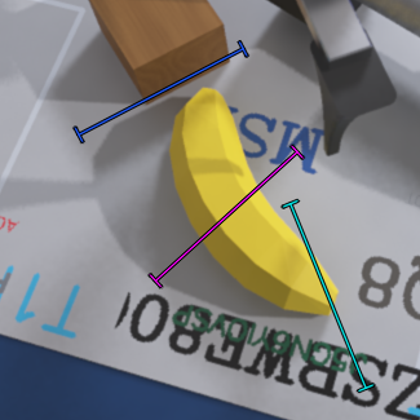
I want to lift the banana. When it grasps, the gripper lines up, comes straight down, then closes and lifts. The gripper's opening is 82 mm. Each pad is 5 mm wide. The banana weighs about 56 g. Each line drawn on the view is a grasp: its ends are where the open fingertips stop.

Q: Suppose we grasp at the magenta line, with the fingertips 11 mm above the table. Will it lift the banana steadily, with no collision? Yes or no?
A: Yes
